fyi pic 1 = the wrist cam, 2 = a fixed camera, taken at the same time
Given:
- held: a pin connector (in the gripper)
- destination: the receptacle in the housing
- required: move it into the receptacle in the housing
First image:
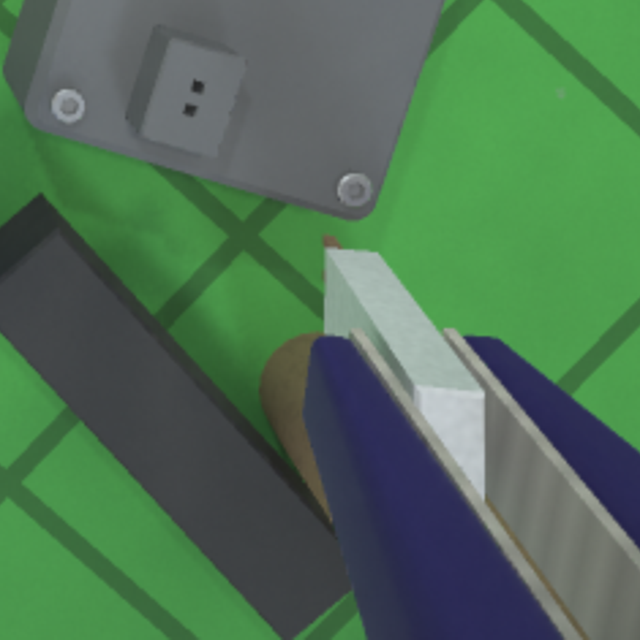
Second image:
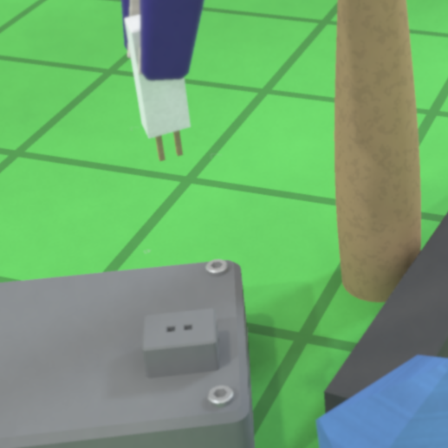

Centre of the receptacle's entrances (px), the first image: [194, 99]
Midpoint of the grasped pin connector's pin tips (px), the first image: [328, 257]
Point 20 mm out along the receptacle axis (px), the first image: [252, 152]
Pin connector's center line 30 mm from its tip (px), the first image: [437, 428]
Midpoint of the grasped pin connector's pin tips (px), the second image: [170, 156]
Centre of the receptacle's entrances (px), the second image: [179, 327]
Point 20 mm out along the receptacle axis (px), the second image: [168, 249]
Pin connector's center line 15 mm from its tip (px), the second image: [161, 96]
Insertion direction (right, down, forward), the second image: [0.02, 0.87, 0.50]
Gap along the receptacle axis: 41.3 mm
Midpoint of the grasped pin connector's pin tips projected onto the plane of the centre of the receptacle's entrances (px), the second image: [193, 326]
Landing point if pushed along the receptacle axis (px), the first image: [186, 118]

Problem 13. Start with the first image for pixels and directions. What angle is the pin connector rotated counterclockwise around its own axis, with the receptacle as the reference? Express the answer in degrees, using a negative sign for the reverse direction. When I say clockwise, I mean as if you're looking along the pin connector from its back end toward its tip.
17

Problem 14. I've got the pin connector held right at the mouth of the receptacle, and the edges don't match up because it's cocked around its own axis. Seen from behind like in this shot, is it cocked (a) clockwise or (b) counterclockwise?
b

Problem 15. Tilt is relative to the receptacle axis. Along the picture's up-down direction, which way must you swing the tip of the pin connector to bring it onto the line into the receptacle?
Upward

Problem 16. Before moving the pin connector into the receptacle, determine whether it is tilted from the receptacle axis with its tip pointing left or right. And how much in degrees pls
Right, 12°

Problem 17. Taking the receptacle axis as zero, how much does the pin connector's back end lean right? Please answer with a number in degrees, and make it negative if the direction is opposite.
-12

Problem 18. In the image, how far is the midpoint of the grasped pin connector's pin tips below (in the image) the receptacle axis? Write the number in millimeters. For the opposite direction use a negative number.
2.8

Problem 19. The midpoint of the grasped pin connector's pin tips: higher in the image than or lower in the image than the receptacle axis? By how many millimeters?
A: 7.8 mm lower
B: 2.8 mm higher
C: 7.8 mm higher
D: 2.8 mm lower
D
